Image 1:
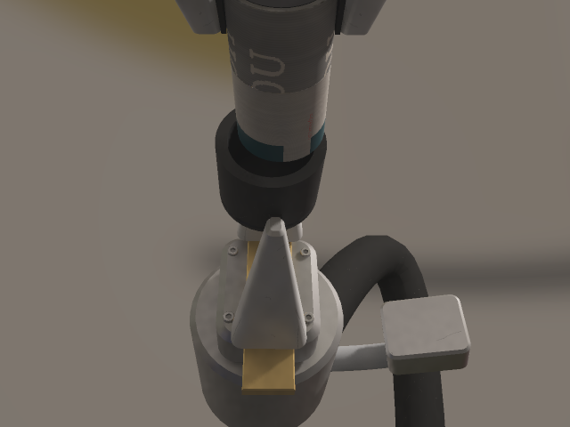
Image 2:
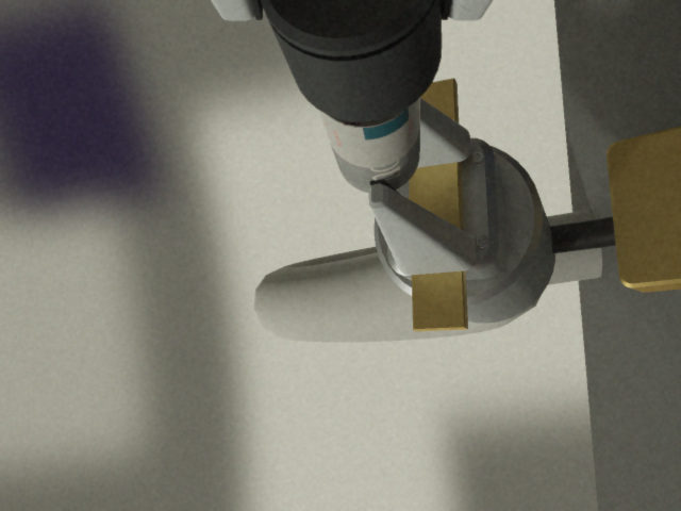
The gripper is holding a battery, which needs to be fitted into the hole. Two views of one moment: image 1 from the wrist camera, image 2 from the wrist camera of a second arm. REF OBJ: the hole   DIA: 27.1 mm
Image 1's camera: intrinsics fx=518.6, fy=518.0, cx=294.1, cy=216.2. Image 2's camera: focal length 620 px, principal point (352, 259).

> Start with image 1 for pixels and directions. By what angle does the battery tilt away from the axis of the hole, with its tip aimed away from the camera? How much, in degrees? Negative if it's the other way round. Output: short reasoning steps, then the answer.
Tip at (281, 128)
30 mm back along its center line: (280, 48)
If it were straight, that would be at (286, 51)
The difference has a component of 3.3 px away from the camera
At about 2.78 px/mm, that's 3.3 / 2.78 = 1.2 mm
Its back end leans asin(1.2 / 30) = 2° that way, so its tip points toward the camera
Answer: -2

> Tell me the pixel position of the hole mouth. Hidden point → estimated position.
(271, 141)

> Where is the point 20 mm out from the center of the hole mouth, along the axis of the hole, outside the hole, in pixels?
(273, 95)

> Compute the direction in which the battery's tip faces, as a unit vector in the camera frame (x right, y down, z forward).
[-0.02, 0.54, 0.84]

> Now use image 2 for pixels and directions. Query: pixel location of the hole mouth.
(365, 52)

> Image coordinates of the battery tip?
(364, 75)

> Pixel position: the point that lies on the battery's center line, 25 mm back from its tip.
(372, 120)

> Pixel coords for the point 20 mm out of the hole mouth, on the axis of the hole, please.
(375, 97)

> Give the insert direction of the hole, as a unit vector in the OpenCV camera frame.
[-0.15, -0.25, -0.96]

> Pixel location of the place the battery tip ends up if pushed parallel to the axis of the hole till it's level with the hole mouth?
(361, 63)

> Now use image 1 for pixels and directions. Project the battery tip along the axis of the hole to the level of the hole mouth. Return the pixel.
(280, 139)

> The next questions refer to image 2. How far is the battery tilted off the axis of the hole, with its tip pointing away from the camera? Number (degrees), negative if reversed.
-3
